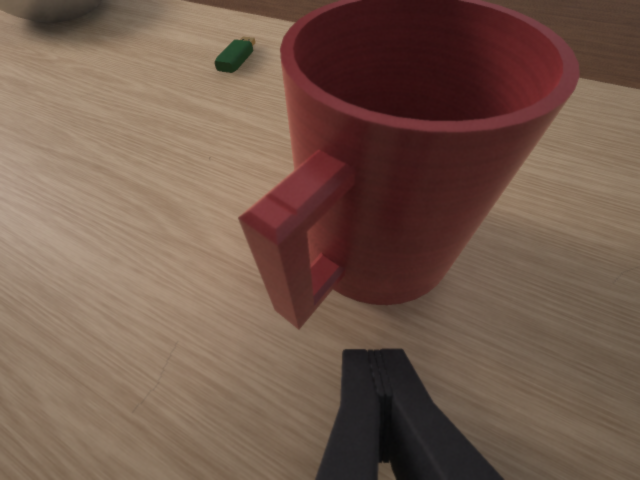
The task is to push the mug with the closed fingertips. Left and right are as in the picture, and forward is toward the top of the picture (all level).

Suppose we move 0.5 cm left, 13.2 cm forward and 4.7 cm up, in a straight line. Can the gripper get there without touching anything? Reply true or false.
false

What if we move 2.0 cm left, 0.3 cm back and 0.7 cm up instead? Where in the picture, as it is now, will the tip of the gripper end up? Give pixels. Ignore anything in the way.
(312, 385)

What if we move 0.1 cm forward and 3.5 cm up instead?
(389, 350)

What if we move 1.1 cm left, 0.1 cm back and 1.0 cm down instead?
(340, 385)
